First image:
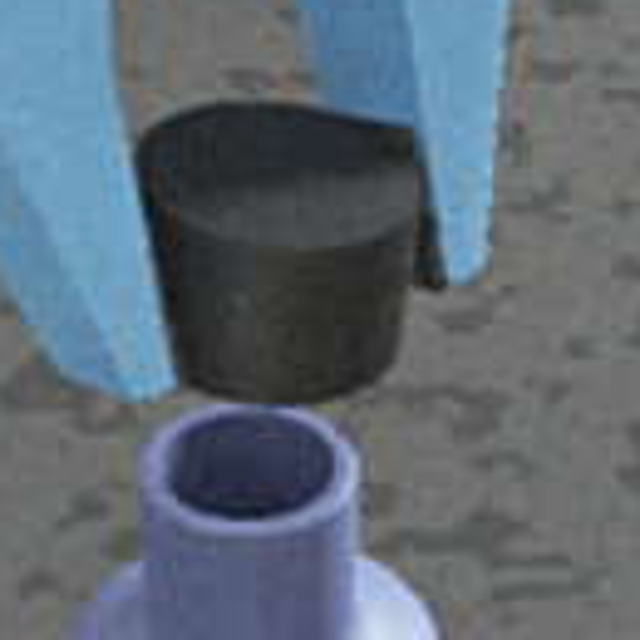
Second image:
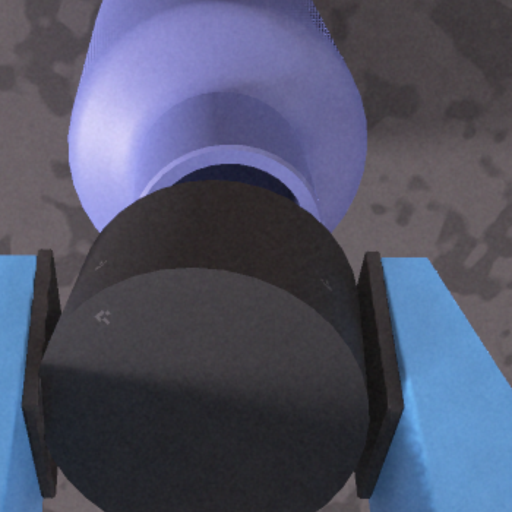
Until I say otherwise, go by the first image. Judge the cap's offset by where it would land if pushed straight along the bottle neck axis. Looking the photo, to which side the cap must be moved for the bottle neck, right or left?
Left
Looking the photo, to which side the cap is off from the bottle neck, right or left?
Right
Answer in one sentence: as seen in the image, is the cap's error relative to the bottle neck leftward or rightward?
Its error is rightward.
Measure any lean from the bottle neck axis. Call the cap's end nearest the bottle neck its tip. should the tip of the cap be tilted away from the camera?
yes
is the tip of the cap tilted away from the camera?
no
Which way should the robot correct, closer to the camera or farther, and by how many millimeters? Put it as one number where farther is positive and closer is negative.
-0.8 mm
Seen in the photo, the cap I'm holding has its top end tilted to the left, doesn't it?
No
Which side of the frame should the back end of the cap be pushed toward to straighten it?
Left
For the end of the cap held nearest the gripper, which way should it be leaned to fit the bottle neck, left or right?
left
